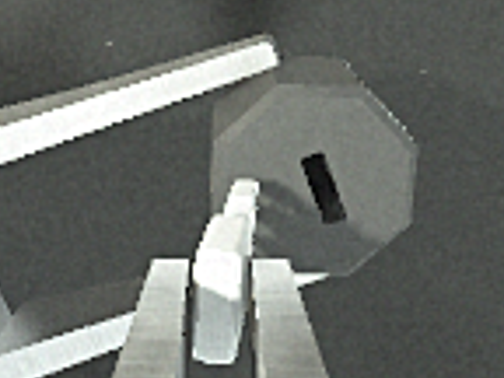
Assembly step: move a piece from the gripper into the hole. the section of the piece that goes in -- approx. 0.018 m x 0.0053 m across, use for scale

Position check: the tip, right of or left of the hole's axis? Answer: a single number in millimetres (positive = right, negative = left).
-19.8
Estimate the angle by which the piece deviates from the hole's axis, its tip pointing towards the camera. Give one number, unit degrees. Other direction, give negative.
-4
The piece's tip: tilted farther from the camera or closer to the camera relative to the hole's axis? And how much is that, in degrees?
Farther, 4°
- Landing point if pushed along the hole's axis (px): (243, 199)
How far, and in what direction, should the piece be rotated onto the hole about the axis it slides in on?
24 degrees counterclockwise
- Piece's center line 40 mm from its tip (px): (221, 287)
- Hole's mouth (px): (323, 188)
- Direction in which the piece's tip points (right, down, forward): [0.15, -0.24, 0.96]
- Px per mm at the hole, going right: 4.1
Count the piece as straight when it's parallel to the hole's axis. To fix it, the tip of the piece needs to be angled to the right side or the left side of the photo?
It needs to be angled to the left side.
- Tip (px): (245, 212)
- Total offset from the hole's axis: 19.9 mm
